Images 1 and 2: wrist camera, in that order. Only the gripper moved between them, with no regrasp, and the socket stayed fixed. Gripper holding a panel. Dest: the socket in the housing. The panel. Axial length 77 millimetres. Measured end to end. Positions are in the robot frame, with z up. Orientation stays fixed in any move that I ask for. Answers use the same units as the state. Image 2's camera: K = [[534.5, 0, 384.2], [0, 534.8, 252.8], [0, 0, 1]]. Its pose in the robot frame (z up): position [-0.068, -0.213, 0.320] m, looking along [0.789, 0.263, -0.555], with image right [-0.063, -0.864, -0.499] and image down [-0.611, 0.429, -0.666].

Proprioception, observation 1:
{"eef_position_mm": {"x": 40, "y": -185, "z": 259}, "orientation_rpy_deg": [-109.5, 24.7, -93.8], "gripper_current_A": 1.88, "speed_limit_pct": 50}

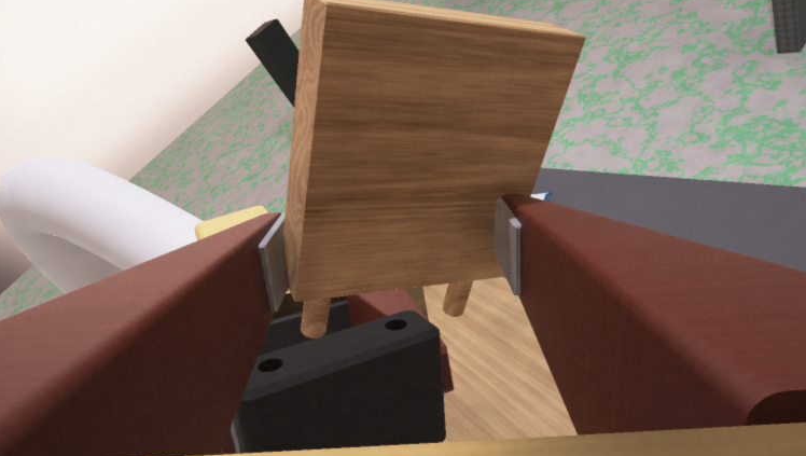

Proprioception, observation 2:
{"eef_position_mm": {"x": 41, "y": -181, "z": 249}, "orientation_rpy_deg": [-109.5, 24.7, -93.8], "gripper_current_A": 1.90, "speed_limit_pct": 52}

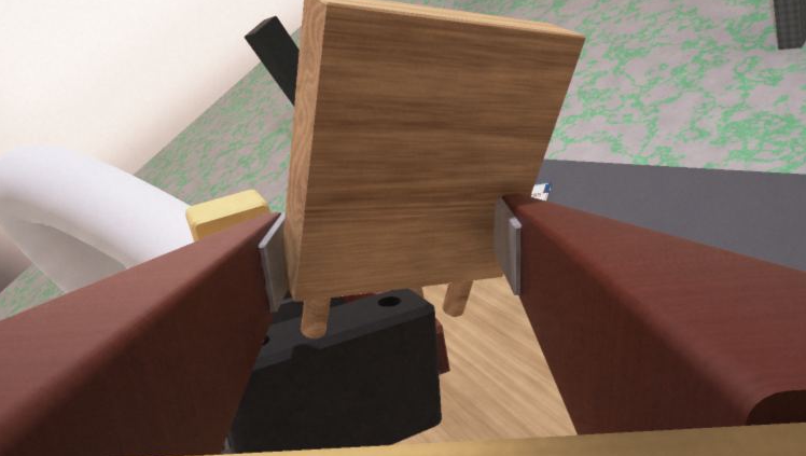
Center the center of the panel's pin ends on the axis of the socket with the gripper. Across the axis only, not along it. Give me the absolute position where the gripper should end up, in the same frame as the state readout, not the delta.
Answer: {"x": 52, "y": -164, "z": 253}
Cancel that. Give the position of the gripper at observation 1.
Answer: {"x": 40, "y": -185, "z": 259}
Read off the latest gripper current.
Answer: 1.90 A
